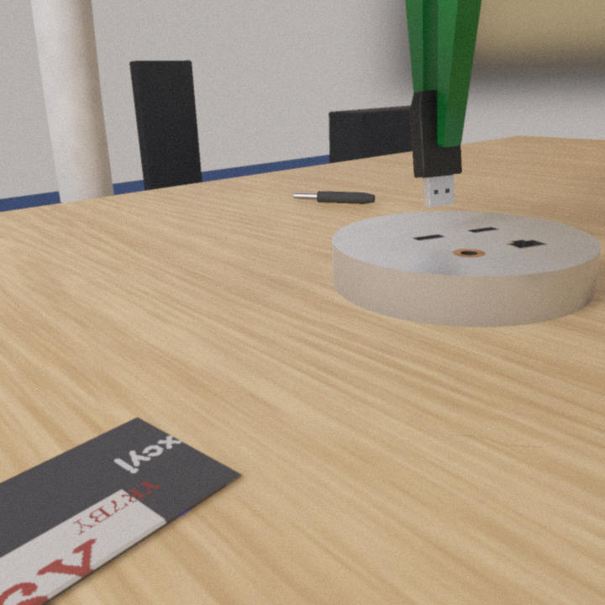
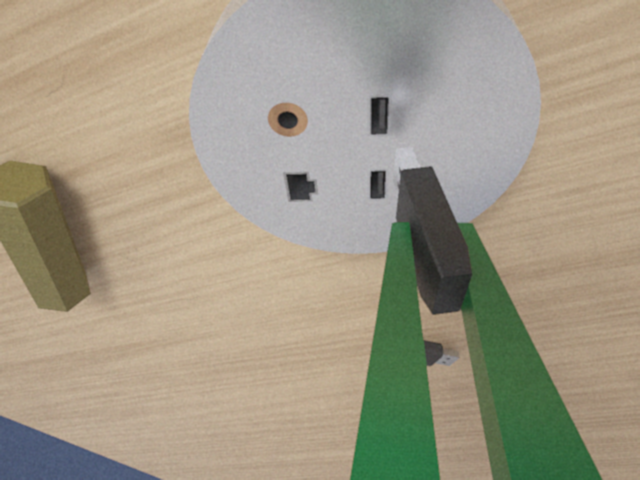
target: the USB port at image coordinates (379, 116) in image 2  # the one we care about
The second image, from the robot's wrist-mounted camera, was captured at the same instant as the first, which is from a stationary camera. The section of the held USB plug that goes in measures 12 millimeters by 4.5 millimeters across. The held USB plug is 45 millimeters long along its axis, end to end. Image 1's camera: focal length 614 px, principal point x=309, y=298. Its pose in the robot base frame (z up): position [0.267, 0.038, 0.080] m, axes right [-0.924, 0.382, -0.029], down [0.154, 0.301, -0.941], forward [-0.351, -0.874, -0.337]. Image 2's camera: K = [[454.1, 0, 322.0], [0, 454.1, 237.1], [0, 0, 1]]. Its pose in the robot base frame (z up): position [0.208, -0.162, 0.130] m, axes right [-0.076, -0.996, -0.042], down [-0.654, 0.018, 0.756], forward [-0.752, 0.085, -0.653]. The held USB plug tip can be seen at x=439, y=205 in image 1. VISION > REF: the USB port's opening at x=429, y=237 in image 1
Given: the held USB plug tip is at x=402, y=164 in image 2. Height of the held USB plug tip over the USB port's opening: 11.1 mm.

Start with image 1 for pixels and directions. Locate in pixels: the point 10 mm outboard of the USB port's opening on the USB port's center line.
x=429, y=213

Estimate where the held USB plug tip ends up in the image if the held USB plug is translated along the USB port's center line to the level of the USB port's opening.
x=438, y=231

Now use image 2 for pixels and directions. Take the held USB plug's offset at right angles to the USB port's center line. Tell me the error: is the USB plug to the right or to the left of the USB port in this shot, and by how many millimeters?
To the right, 5 millimeters

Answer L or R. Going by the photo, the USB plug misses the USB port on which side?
R

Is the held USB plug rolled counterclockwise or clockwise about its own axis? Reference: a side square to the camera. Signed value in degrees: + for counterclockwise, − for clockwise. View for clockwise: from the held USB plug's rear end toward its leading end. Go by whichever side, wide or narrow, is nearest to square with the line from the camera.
-20.4

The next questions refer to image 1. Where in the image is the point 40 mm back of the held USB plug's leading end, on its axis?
x=434, y=104

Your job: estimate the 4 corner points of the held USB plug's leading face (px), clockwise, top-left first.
x=424, y=206, x=449, y=203, x=455, y=203, x=429, y=207

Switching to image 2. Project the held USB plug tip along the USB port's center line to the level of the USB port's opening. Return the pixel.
x=399, y=140

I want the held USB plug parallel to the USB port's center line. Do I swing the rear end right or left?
left

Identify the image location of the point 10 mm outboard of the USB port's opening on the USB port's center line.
x=380, y=137

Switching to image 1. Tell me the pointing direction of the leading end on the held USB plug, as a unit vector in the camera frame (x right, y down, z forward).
[0.10, 0.98, 0.19]

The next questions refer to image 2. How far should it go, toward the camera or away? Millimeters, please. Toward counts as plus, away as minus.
+9 mm

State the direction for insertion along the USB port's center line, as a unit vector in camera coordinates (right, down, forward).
[0.04, -0.76, 0.65]

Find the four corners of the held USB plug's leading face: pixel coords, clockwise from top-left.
x=396, y=148, x=412, y=146, x=407, y=179, x=392, y=181

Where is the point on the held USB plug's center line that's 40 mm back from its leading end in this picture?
x=444, y=276

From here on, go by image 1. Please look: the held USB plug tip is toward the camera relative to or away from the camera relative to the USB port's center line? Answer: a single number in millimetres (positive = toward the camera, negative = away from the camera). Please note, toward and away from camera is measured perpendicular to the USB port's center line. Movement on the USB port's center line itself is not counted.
-10

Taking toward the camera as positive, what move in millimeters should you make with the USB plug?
10 mm
